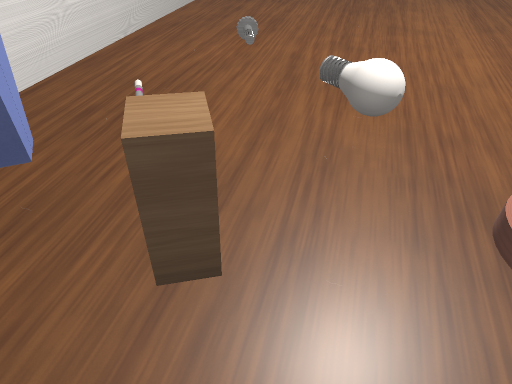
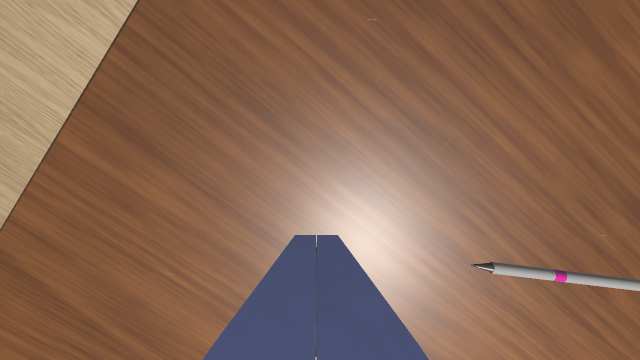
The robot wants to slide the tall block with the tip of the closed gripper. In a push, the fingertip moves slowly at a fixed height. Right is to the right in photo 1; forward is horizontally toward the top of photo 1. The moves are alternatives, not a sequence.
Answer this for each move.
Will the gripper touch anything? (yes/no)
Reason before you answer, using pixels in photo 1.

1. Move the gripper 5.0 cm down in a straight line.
Path of the gripper's tip: (10, 158) to (55, 251)
Height above the table: 7.8 cm to 2.8 cm
Nothing is in the way.
Answer: no

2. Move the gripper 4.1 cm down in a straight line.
Path of the gripper's tip: (10, 158) to (48, 237)
Height above the table: 7.8 cm to 3.7 cm
Nothing is in the way.
Answer: no
